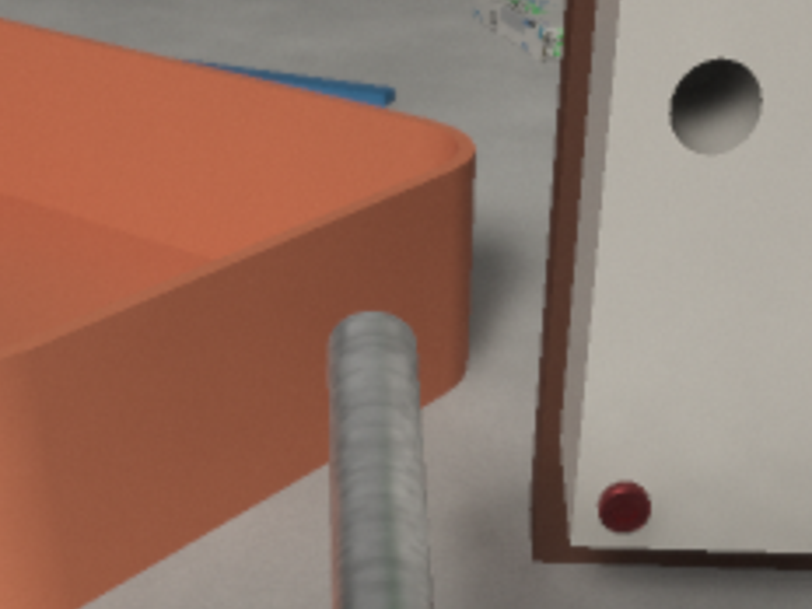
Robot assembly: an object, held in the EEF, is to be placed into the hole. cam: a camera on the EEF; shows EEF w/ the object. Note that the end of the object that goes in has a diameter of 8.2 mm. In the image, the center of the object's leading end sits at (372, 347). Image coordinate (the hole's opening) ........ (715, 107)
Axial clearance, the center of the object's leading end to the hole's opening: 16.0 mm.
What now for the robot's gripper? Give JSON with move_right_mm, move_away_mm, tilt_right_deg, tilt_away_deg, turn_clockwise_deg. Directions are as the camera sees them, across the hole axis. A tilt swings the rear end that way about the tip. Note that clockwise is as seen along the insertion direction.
{"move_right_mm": 33.6, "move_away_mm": -12.0, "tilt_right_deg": -2, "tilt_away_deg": -17, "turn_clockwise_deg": 0}
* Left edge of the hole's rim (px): (669, 114)
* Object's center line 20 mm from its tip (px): (378, 505)
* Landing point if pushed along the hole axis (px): (381, 282)
